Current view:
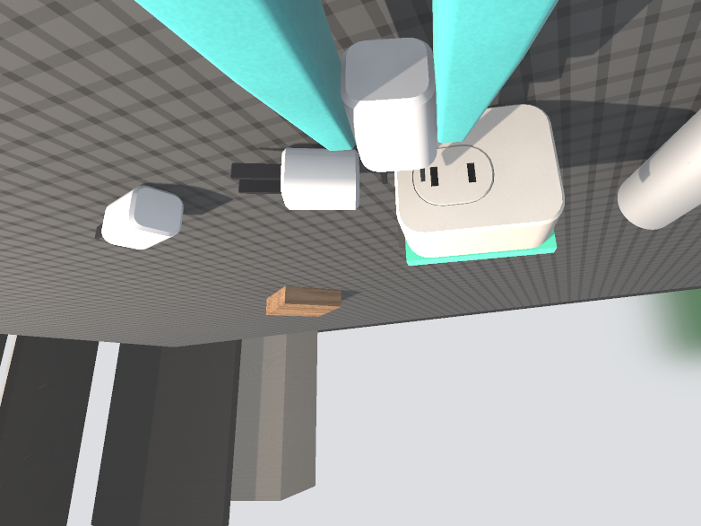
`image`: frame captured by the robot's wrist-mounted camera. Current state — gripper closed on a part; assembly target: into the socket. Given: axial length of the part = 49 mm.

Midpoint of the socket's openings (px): (452, 174)
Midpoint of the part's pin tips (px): (404, 175)
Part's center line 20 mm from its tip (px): (398, 140)
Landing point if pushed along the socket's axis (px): (405, 178)
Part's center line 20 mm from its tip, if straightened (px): (394, 144)
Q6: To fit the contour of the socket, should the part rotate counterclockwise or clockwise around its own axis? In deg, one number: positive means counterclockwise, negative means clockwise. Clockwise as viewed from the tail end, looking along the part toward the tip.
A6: 0.5
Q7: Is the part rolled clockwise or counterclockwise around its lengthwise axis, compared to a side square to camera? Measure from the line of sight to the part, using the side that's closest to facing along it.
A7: Clockwise
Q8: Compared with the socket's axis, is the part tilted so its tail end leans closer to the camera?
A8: No
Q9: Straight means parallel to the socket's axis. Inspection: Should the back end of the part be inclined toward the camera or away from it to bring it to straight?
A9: The back end should be inclined 3.2° toward the camera.
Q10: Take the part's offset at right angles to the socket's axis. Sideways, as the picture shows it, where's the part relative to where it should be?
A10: Too far left
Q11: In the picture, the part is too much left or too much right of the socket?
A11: Too much left
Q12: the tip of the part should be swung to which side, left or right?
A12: right
